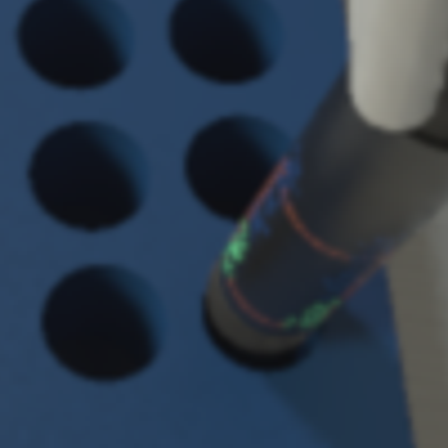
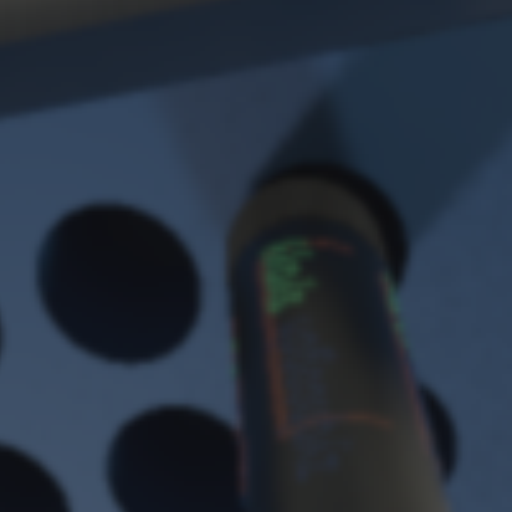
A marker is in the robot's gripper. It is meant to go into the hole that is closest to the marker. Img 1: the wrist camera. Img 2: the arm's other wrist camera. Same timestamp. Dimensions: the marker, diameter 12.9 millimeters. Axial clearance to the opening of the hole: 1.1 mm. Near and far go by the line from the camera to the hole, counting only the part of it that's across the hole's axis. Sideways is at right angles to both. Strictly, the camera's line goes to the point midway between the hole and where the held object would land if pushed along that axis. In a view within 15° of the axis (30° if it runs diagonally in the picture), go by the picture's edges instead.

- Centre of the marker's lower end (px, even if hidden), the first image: (263, 296)
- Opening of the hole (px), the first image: (263, 313)
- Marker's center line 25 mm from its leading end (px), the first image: (306, 245)
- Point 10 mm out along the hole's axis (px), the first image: (279, 279)
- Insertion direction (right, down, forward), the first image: [-0.13, 0.38, 0.92]
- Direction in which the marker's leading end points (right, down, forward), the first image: [-0.12, 0.21, 0.97]
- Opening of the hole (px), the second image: (324, 246)
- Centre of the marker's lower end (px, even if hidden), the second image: (303, 254)
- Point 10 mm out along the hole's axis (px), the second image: (309, 291)
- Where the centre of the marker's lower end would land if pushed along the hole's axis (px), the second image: (305, 249)
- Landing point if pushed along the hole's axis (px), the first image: (261, 299)
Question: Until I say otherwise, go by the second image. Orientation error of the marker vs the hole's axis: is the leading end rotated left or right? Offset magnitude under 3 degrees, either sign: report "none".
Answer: Left
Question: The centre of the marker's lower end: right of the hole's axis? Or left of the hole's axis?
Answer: Left
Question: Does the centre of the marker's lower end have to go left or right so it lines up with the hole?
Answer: Right
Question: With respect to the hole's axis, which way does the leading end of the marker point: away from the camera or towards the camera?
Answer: Away
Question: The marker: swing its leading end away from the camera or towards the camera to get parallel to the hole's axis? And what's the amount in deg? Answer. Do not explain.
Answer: 4.6 degrees towards
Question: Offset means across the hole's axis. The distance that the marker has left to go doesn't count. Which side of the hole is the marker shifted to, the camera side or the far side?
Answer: The far side, 0.9 mm.
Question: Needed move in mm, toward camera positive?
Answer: 0.9 mm
